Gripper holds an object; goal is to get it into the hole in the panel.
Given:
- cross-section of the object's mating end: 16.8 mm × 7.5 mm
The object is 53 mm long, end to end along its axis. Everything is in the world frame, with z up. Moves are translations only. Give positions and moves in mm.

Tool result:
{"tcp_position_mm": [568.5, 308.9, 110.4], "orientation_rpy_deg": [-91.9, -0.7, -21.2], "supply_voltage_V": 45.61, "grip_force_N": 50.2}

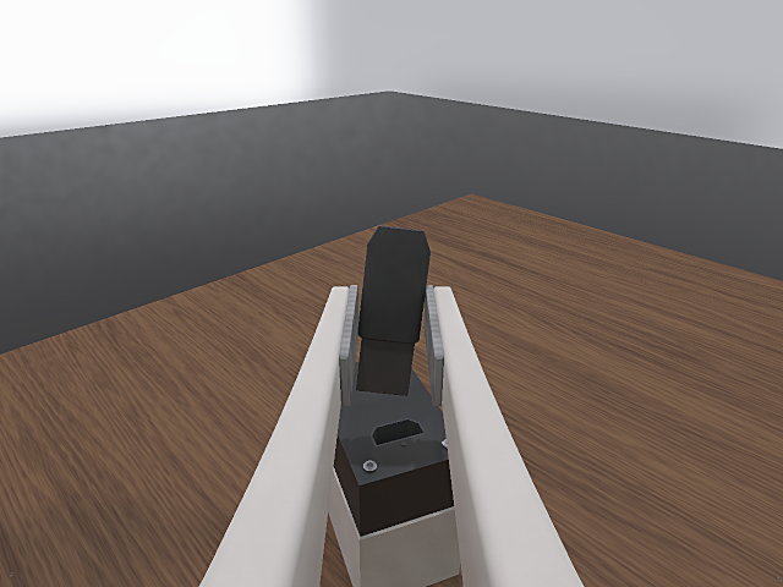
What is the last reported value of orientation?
[-91.9, -0.7, -21.2]
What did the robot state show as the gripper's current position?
[568.5, 308.9, 110.4]
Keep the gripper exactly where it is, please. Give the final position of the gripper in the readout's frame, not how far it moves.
[568.5, 308.9, 110.4]
